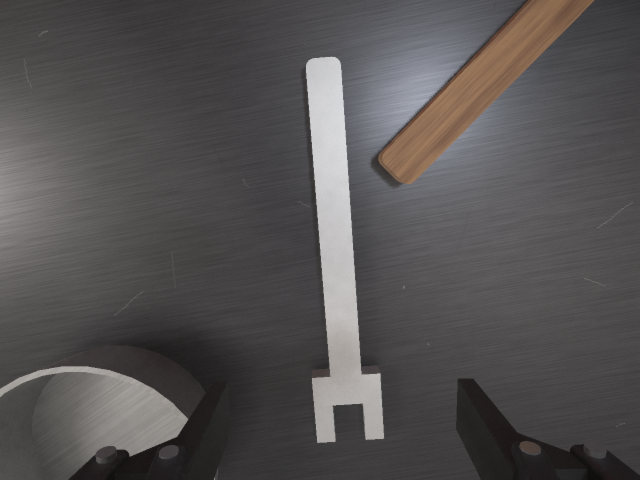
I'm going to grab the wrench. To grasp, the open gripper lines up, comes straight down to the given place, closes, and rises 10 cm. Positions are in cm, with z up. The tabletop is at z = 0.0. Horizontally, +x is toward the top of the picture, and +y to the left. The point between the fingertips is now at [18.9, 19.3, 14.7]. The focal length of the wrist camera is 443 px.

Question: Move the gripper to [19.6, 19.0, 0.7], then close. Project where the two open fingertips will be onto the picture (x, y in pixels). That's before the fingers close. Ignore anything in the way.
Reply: [281, 278] and [399, 276]

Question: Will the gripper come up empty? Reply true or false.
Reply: false
